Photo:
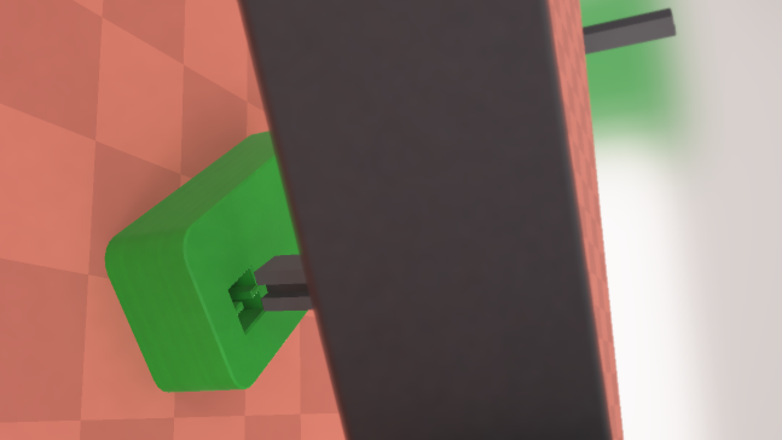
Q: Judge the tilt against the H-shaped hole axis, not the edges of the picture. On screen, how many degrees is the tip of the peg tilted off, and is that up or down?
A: 3°, up
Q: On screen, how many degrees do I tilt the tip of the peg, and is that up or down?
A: 3°, down
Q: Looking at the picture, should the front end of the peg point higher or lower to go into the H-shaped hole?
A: lower
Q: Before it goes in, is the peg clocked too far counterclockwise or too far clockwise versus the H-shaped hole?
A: clockwise
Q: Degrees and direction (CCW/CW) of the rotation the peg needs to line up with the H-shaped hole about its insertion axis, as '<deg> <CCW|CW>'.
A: 6 CCW
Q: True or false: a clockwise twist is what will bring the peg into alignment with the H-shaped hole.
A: False
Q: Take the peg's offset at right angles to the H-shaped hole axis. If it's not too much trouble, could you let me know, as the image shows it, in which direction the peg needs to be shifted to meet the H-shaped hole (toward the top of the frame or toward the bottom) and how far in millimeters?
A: Toward the bottom of the frame, 3 mm
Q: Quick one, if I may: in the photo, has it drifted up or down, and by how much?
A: Up, 3 mm
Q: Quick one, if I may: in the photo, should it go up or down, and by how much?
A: Down, 3 mm
